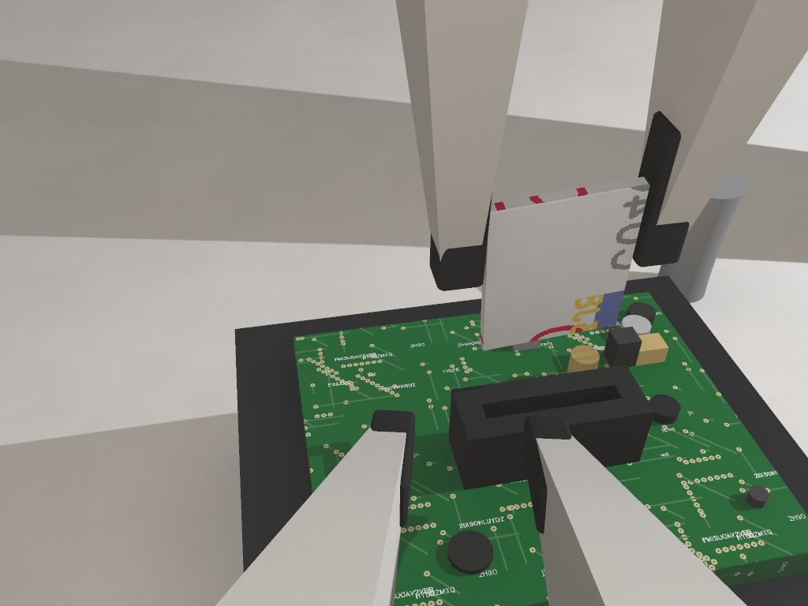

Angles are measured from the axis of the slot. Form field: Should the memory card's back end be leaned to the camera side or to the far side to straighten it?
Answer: The back end should be leaned 9.9° to the far side.
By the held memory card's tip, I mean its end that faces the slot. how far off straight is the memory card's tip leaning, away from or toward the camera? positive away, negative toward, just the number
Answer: +9.9°
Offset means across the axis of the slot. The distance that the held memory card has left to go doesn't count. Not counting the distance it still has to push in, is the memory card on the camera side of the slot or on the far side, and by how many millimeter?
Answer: On the far side, 4.1 mm.
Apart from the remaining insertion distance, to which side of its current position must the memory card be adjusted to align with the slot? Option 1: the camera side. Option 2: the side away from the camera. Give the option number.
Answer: 1
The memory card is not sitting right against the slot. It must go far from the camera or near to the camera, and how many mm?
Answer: Near to the camera, by 4.1 mm.
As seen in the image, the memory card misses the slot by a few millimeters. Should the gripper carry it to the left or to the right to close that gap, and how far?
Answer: To the right, 2.6 mm
